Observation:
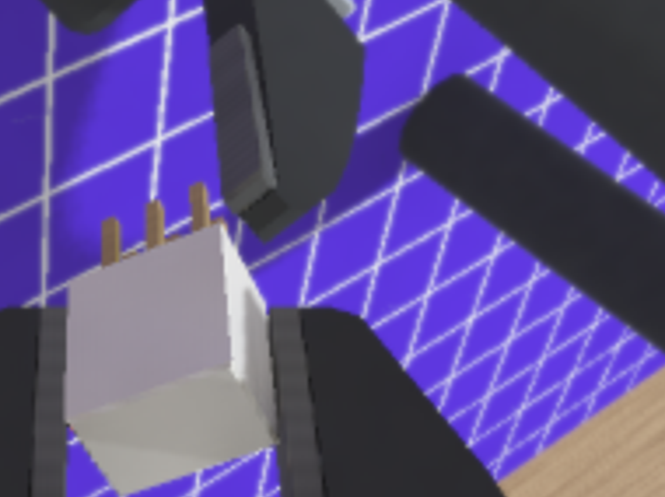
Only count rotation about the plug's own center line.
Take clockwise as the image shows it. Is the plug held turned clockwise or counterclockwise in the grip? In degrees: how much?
counterclockwise, 26.2°
